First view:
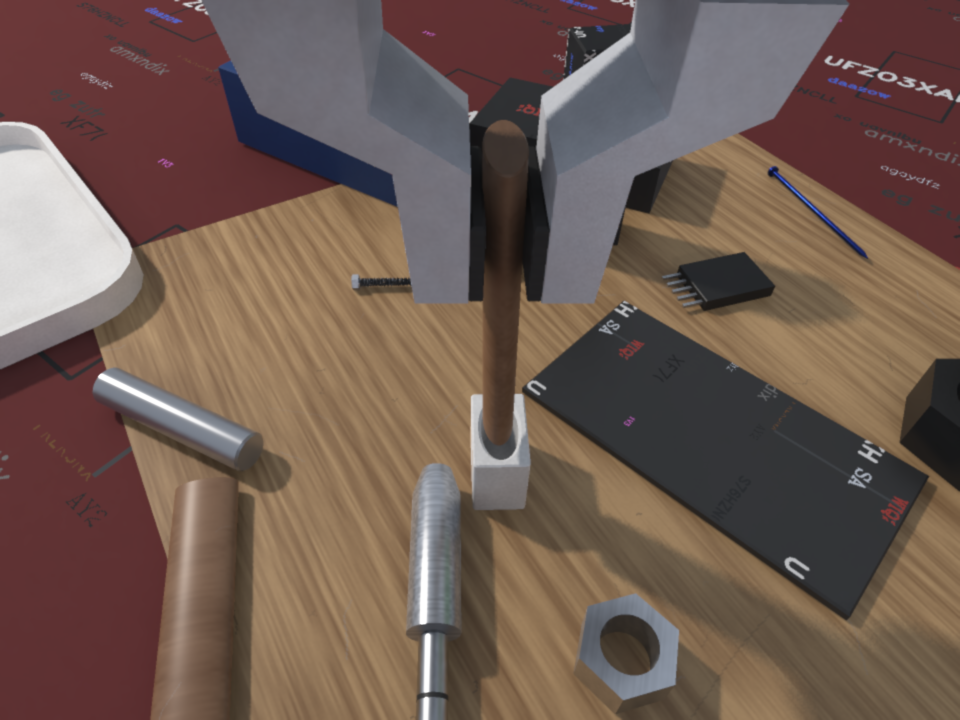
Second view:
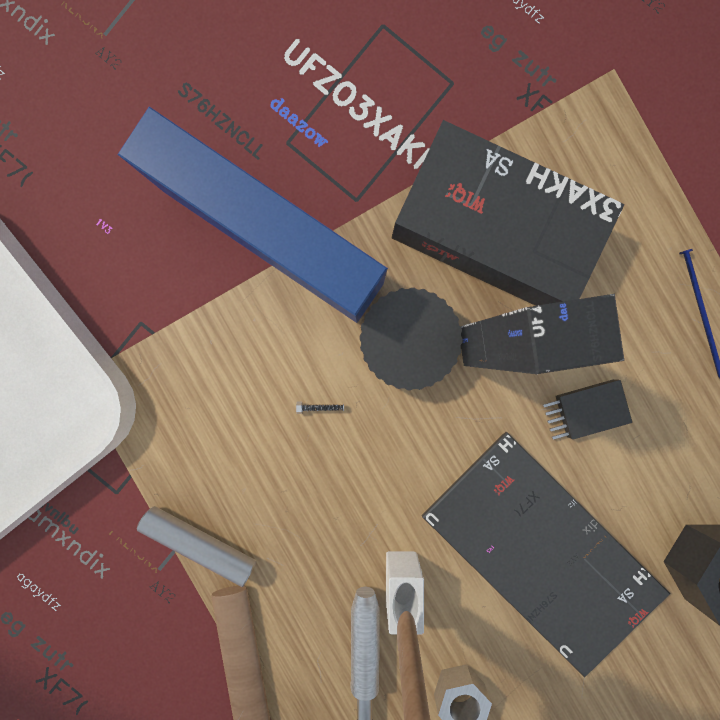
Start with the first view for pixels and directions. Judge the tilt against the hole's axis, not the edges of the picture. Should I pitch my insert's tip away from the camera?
No.
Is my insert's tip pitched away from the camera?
Yes.
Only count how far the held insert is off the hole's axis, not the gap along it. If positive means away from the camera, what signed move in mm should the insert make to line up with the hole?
+3 mm
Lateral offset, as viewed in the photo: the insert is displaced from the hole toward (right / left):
Left
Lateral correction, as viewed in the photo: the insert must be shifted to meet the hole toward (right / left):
Right
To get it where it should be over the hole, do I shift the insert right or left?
right
